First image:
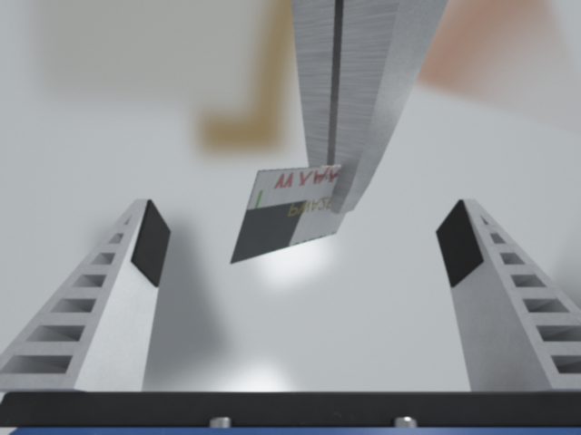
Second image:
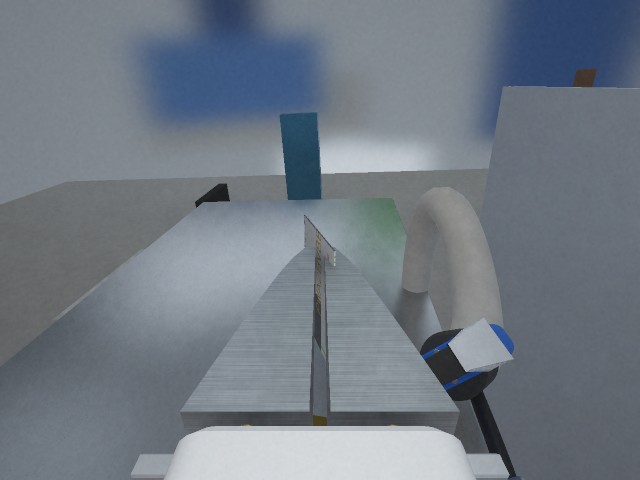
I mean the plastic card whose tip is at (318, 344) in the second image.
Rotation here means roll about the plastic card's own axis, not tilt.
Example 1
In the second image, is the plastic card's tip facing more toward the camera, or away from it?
Away
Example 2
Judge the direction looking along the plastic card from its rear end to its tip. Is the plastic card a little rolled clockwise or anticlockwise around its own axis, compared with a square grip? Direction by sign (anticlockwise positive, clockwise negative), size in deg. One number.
19.0
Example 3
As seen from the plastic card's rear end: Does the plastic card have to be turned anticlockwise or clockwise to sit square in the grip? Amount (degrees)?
Clockwise, 19.0°
